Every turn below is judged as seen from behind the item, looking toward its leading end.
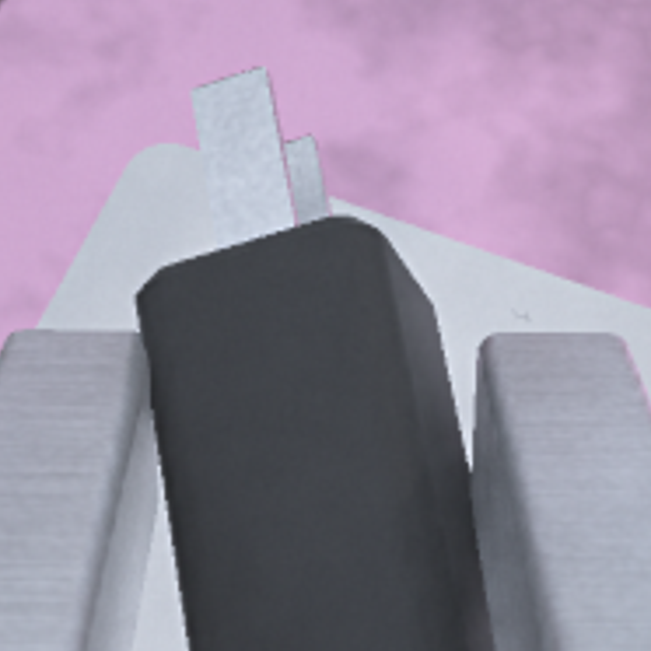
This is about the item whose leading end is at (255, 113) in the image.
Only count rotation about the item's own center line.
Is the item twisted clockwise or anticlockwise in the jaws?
anticlockwise
